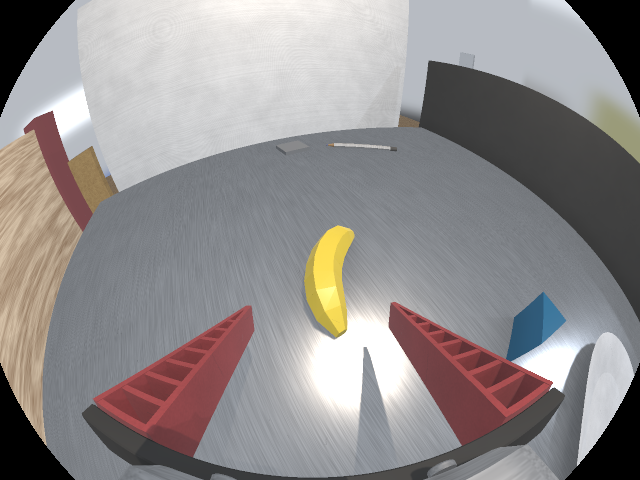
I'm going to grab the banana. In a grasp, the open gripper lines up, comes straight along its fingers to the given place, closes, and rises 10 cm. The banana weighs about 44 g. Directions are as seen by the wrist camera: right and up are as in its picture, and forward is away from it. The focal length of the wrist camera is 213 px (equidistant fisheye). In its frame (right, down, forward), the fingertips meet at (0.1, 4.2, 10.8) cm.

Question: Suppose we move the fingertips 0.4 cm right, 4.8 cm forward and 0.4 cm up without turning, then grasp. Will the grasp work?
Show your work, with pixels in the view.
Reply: Open fingertips: (277, 291) and (375, 289)
Their height above the table: 1.2 cm
Way in: clear.
The fingers overlap it by 2.1 cm from their tips.
Width at the pads: 2.9 cm
Once gripped, the pads press on it about 10° from head-on.
Weight: about 44 g
Center of mass: (329, 267)
The pads can hold that.
Answer: Yes.
